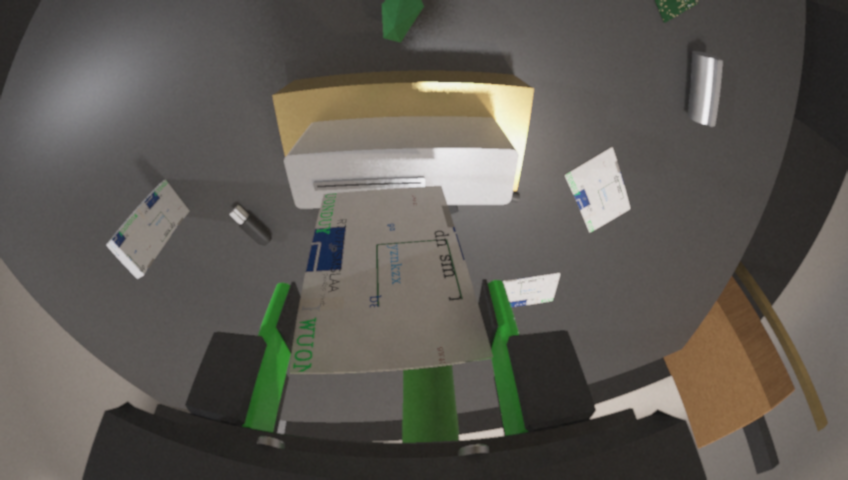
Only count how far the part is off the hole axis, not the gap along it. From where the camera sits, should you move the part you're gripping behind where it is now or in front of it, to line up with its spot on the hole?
Behind
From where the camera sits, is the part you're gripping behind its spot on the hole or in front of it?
In front
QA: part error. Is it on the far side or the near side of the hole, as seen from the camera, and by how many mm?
Near side, 8.5 mm
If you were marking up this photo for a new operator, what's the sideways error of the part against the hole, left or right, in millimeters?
Right, 7.3 mm
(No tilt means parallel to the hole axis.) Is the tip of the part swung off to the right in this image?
No.
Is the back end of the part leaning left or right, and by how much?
Right, 5°
